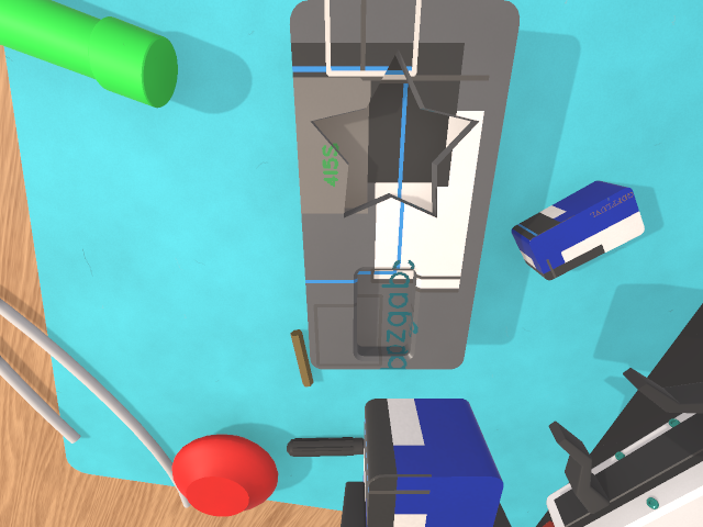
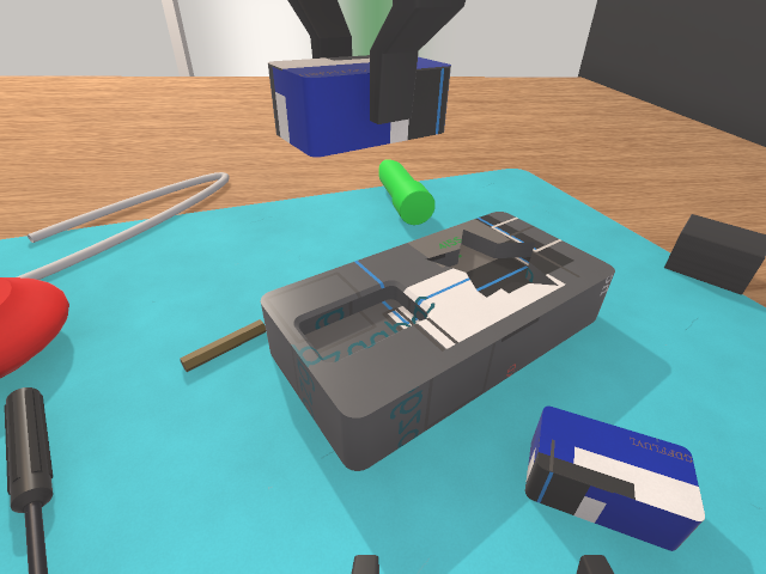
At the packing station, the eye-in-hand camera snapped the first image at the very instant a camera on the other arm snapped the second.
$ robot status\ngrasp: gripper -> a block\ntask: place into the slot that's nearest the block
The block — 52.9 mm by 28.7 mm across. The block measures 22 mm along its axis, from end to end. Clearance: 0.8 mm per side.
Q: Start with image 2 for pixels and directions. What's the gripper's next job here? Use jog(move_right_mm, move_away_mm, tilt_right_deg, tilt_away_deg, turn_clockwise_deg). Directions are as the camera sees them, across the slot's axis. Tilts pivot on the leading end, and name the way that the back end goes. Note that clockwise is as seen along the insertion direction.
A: jog(-0.1, -0.4, 0, 0, 0)
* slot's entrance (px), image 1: (385, 317)
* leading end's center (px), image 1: (411, 465)
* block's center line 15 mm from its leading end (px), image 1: (421, 521)
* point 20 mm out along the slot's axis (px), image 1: (389, 339)
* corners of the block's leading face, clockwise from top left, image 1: (364, 398), (471, 398), (449, 520), (362, 520)
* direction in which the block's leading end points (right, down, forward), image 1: [0.00, -0.39, 0.92]
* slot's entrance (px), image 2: (364, 316)
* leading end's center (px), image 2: (362, 132)
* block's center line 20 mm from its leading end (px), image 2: (362, 69)
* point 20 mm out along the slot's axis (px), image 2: (364, 281)
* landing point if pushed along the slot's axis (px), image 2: (365, 315)
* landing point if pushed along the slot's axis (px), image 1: (385, 316)
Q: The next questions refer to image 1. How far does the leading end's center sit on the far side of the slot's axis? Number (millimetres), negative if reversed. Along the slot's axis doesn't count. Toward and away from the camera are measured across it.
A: -0.4
